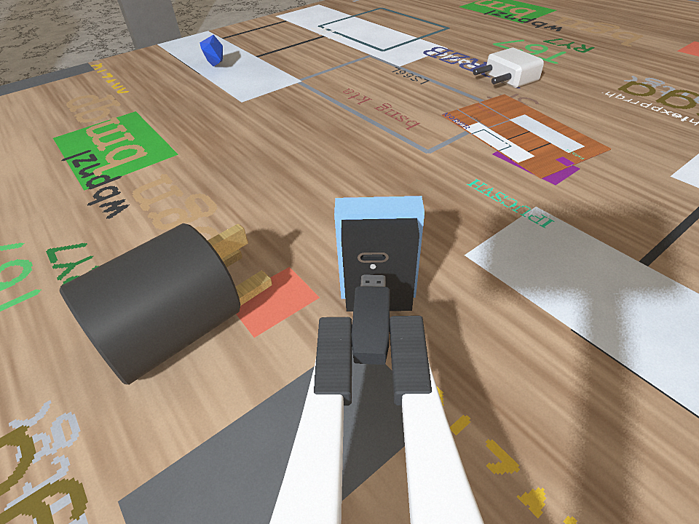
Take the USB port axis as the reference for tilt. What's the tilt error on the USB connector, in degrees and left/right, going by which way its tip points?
3.6° right
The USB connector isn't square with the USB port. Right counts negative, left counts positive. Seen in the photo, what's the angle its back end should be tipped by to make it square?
-3.6°
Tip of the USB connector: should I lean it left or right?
Left.
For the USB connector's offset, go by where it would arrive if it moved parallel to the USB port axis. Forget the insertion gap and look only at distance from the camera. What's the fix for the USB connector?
Move it toward the camera.
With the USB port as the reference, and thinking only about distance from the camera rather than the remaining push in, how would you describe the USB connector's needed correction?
Closer to the camera
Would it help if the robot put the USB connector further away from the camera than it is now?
No
